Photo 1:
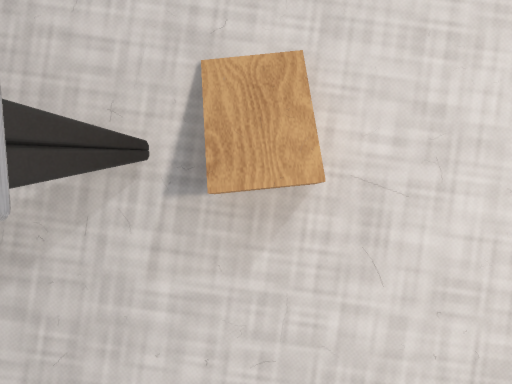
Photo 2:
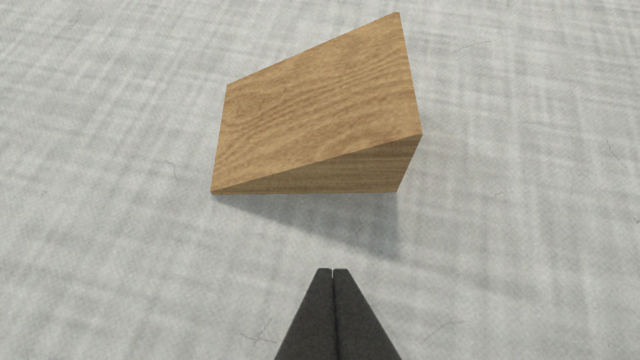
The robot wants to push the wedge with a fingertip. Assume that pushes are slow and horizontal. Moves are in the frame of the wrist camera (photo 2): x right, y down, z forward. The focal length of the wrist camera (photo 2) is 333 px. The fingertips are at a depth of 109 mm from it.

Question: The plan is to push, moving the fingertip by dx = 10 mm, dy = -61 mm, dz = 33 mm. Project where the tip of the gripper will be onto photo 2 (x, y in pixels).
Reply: (352, 113)

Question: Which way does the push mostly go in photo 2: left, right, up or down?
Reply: up

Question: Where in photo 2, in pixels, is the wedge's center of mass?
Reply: (329, 116)

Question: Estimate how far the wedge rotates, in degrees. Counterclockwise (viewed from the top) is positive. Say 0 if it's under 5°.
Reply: 22

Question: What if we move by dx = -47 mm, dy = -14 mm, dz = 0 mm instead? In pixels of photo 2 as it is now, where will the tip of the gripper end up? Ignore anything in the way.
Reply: (188, 239)

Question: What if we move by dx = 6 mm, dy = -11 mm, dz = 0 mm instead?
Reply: (350, 247)

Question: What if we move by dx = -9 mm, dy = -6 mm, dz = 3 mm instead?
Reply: (306, 261)
